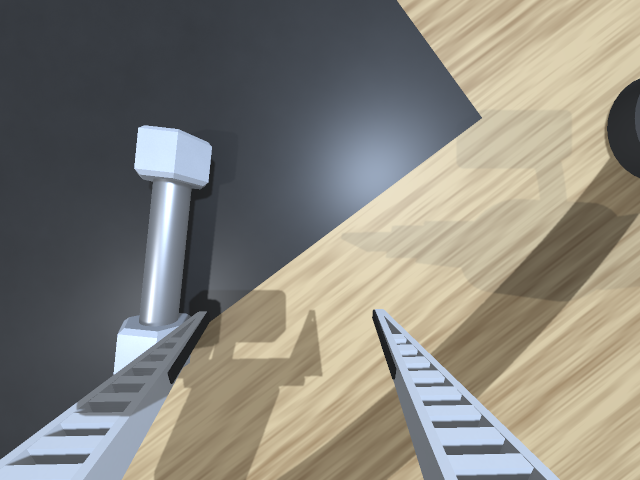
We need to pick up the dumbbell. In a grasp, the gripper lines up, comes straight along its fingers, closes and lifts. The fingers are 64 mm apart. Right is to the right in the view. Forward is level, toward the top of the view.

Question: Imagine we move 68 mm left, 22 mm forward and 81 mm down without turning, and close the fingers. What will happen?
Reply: A finger hits the dumbbell on the way in.

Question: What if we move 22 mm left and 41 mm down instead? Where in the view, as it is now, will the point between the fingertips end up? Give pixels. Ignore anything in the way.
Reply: [260, 292]

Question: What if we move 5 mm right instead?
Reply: [304, 314]

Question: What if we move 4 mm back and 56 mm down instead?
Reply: [300, 293]

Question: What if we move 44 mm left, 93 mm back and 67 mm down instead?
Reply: [235, 423]

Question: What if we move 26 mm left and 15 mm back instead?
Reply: [224, 353]

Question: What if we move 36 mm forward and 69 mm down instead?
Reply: [301, 228]

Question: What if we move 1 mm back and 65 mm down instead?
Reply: [301, 284]

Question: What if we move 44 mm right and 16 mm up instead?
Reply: [418, 329]
